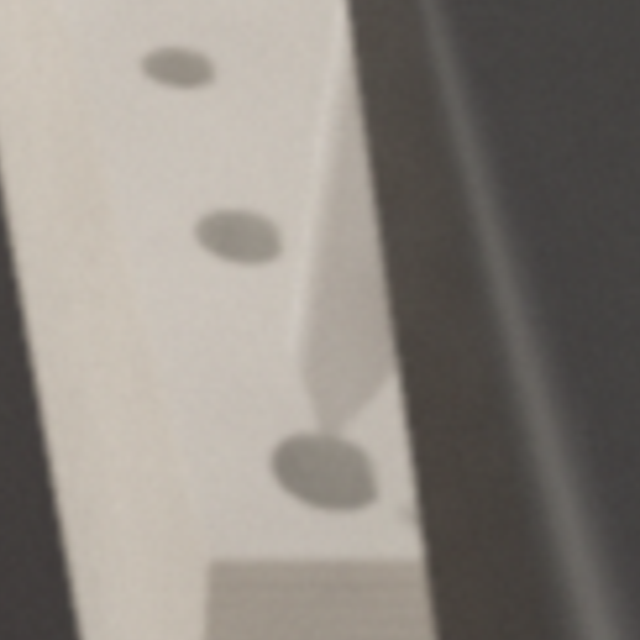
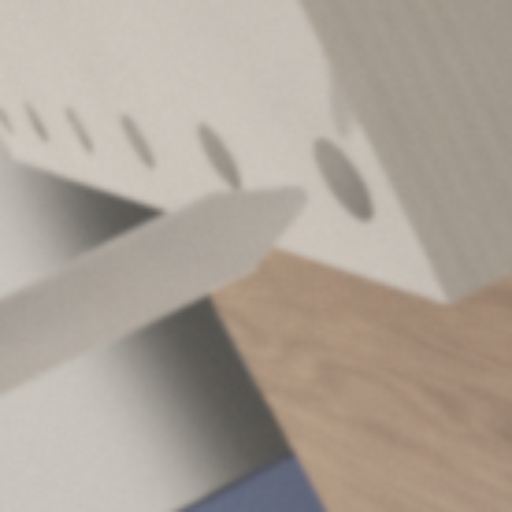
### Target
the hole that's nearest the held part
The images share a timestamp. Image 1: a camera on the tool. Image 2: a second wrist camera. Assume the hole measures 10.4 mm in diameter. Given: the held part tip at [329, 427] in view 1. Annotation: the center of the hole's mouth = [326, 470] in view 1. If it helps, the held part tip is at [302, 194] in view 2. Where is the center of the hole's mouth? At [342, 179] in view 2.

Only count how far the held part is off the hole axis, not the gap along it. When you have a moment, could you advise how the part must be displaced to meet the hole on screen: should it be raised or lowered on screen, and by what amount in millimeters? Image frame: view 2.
Lowered, 0.6 mm
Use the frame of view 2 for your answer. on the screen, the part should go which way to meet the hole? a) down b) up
a
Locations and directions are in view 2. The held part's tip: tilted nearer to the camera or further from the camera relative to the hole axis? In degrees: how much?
further, 3 degrees
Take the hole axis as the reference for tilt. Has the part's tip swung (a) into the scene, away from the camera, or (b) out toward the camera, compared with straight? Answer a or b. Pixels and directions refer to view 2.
a
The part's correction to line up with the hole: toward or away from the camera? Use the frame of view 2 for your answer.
Toward
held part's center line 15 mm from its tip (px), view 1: [350, 298]
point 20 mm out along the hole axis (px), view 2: [175, 268]
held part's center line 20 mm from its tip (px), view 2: [136, 278]
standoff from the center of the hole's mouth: 4.1 mm
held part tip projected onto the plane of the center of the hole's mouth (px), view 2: [336, 176]
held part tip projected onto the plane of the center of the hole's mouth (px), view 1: [326, 462]
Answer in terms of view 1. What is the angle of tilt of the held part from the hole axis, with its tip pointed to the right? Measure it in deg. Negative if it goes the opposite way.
-3
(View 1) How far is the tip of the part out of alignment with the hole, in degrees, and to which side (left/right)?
3 degrees, left
